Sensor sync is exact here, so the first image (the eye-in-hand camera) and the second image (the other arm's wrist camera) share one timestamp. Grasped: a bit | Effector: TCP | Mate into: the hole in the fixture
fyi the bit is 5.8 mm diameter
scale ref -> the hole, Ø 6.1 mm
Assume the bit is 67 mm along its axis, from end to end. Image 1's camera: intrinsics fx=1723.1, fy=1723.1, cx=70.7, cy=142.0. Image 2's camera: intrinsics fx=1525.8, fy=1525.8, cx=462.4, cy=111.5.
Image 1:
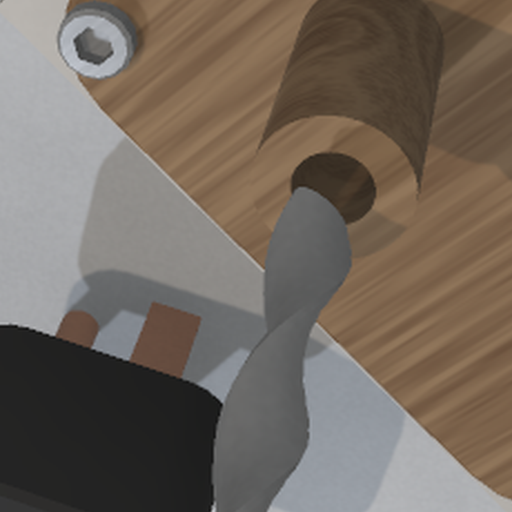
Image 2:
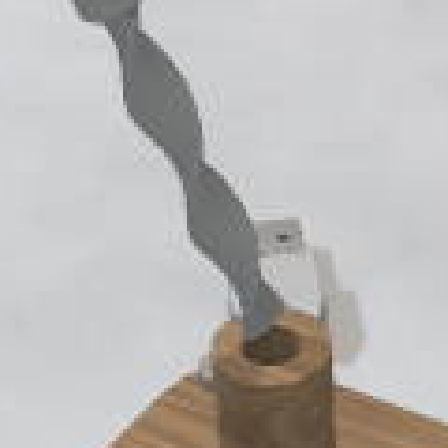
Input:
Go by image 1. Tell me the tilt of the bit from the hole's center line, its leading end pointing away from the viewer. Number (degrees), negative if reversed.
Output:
-17
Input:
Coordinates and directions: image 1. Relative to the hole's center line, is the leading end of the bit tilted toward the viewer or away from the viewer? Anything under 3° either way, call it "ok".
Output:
toward
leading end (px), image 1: (320, 213)
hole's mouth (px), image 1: (332, 189)
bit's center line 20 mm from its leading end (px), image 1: (258, 450)
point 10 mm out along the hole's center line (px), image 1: (312, 266)
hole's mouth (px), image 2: (271, 345)
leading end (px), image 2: (264, 321)
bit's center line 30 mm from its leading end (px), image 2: (145, 72)
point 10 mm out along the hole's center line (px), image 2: (266, 263)
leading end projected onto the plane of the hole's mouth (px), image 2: (266, 343)
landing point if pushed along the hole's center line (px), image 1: (326, 193)
